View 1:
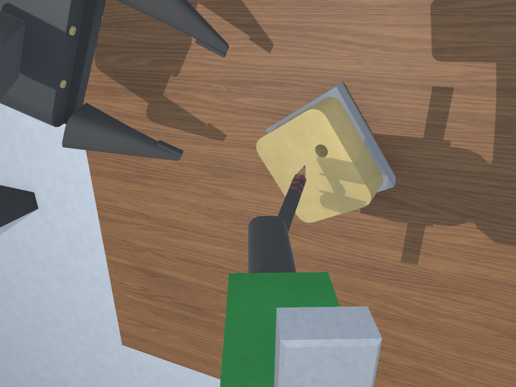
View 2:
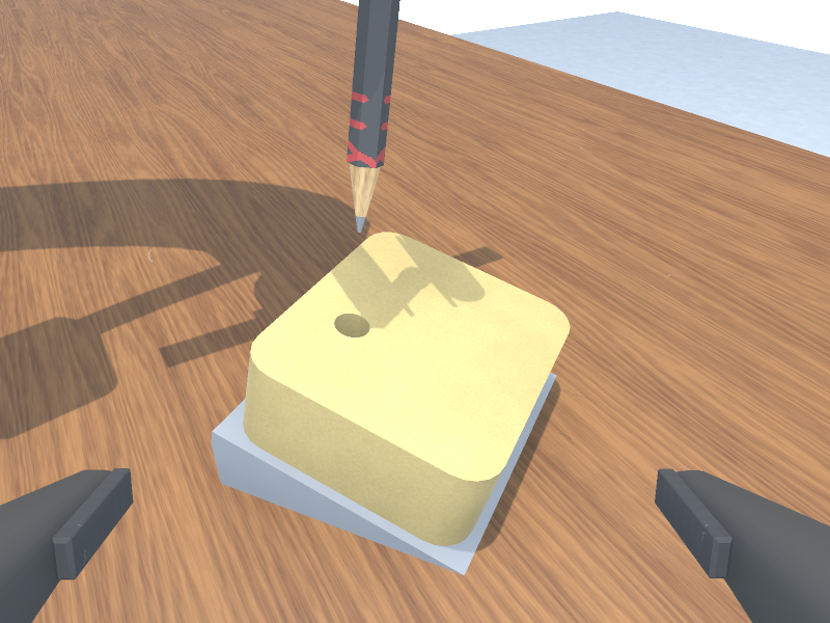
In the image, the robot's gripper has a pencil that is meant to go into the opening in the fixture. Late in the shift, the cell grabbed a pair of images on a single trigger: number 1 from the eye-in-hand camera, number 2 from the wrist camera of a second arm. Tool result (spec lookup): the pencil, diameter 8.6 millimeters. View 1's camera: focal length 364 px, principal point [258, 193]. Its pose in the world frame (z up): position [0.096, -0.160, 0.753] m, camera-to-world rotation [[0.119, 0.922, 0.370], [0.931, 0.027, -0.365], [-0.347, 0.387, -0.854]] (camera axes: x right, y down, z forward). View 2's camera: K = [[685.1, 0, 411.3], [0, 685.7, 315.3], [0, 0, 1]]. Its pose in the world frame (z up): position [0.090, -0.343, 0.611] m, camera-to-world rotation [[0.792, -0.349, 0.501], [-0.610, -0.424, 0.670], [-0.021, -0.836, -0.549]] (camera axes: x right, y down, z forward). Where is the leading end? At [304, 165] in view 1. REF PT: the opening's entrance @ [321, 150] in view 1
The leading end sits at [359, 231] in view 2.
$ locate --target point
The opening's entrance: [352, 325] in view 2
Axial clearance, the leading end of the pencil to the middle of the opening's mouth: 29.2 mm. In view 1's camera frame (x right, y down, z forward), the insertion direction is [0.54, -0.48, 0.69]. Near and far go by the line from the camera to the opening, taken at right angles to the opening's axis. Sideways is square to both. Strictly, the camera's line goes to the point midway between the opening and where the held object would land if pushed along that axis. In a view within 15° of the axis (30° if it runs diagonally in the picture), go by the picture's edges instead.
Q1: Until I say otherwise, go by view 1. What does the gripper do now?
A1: Swing the pencil's rear end 13.5° up in the image and 8.6° farther from the camera, pivoting on its leading end. Shift the pencil 3.3 mm farther from the camera. Then guide it straight in.

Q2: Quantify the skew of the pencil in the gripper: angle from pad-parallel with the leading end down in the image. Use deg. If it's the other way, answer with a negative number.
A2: -12.5

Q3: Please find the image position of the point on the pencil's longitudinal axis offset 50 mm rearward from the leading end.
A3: [286, 213]

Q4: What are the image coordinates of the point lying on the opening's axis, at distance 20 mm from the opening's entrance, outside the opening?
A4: [308, 163]

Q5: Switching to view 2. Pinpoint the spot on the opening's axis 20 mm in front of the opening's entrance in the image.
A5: [365, 265]

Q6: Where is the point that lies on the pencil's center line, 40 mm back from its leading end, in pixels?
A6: [374, 54]

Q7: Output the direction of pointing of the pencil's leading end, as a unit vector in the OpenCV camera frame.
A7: [-0.12, 0.90, 0.42]

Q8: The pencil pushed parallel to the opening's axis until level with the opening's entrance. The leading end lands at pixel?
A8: [340, 322]

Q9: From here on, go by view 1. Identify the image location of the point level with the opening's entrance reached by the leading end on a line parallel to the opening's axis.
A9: [323, 147]

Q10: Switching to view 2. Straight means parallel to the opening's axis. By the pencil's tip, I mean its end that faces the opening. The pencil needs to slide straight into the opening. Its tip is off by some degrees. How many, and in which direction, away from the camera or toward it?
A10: 14.5 degrees, toward the camera.

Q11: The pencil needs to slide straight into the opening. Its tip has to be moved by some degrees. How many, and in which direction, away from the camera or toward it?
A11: 14.5 degrees, away from the camera.
